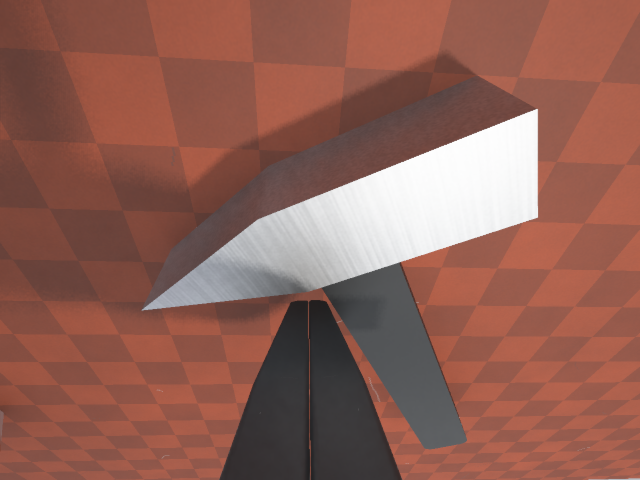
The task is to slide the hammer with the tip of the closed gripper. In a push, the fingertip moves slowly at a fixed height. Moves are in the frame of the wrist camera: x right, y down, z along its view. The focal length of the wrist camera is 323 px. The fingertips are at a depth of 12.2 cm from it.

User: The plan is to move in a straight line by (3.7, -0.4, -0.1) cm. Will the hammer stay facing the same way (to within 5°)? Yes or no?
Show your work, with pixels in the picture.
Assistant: The push goes from (308, 303) to (406, 295).
In the picture, it goes mostly right.
The center of mass is at (353, 228). Projected to the push's height, it's at (352, 221).
The push's line passes below the center of mass.
Pushing right, below the center of mass, turns it counterclockwise.
Answer: No

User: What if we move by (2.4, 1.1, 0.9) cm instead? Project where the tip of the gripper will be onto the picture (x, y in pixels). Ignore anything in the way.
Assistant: (368, 326)

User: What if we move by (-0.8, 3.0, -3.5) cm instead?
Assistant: (275, 438)
